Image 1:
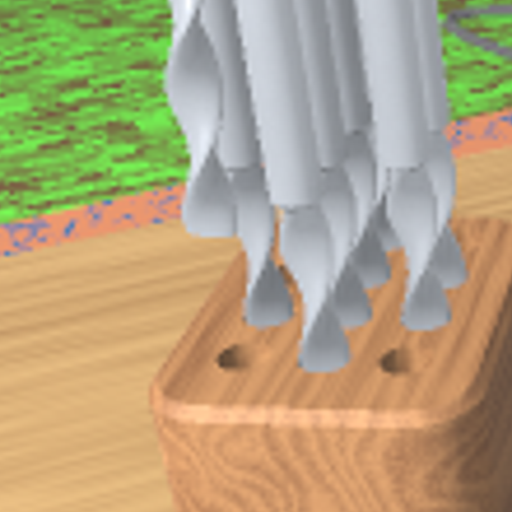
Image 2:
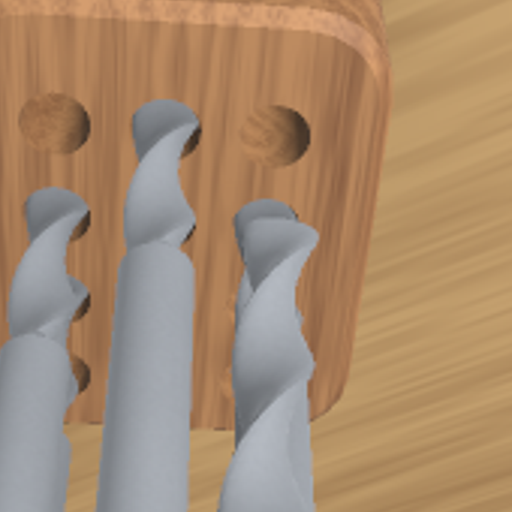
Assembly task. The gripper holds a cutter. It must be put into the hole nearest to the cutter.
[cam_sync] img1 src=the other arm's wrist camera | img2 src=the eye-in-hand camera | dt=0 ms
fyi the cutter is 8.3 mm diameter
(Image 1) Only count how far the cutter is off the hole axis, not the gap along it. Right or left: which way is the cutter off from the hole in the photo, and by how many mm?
Left, 1.1 mm
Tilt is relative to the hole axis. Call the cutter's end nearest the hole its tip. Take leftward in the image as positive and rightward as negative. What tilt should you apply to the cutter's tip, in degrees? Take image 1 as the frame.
-4°
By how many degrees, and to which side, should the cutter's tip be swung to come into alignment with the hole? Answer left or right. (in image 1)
4 degrees, right
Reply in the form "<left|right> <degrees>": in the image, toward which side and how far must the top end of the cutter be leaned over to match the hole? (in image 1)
left 4
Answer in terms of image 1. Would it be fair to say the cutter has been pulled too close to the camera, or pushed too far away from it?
pulled
